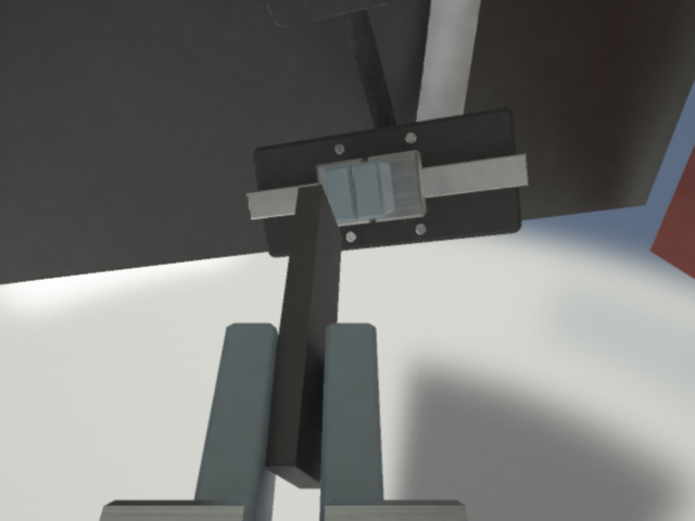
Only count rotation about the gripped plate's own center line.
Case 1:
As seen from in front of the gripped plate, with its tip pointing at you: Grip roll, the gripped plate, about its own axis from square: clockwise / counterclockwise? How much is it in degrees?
Clockwise, 13 deg
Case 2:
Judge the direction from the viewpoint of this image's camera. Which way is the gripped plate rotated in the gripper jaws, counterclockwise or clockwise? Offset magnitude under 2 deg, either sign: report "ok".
Counterclockwise
